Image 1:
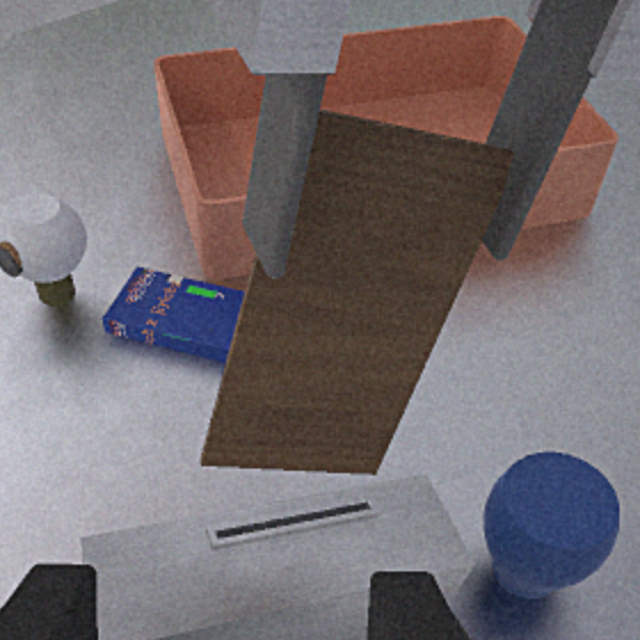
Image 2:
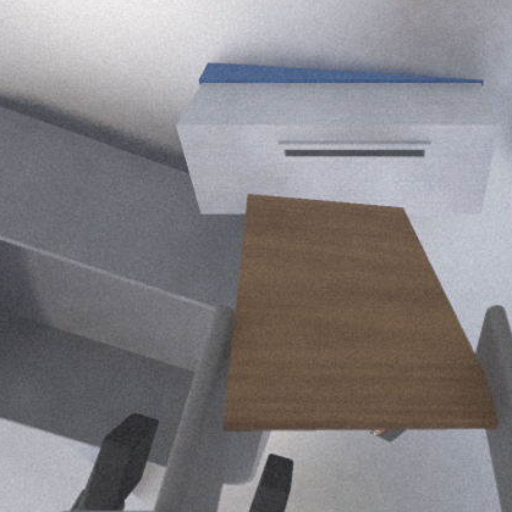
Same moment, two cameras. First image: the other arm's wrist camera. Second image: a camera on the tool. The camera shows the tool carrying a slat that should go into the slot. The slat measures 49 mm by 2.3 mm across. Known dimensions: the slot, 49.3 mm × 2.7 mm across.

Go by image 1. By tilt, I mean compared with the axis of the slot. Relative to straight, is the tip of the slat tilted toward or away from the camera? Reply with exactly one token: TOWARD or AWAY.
TOWARD

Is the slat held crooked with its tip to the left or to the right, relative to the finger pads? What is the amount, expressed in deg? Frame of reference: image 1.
left, 8.2°

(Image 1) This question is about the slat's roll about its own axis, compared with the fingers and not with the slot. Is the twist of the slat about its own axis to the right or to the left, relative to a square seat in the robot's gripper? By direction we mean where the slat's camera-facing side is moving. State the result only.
left

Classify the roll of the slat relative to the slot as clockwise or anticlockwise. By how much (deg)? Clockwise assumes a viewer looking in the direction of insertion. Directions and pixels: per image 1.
clockwise, 9.3°

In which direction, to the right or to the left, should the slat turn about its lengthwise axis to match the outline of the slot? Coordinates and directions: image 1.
right

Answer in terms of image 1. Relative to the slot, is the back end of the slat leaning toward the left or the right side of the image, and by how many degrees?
Toward the right side, 2.6 degrees

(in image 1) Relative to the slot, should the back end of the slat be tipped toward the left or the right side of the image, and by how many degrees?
Toward the left side, 2.6 degrees

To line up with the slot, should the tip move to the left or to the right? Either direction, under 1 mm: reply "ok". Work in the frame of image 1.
right

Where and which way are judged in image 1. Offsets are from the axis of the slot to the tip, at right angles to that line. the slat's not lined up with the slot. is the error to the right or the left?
to the left

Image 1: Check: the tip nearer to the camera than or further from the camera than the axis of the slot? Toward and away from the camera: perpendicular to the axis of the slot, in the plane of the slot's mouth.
nearer

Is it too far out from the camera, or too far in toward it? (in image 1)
Too far in toward the camera, 6 mm.
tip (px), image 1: [290, 468]
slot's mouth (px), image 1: [296, 519]
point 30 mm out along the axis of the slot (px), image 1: [316, 456]
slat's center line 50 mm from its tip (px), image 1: [348, 309]
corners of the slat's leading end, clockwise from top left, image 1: [199, 460], [373, 469], [375, 475], [200, 466]
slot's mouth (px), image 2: [354, 153]
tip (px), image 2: [327, 204]
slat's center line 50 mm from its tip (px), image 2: [345, 290]
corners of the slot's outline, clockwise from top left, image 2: [284, 149], [424, 149], [424, 157], [285, 157]
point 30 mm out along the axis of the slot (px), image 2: [353, 198]
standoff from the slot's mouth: 30 mm
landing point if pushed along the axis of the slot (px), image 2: [331, 159]
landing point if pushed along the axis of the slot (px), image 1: [272, 530]
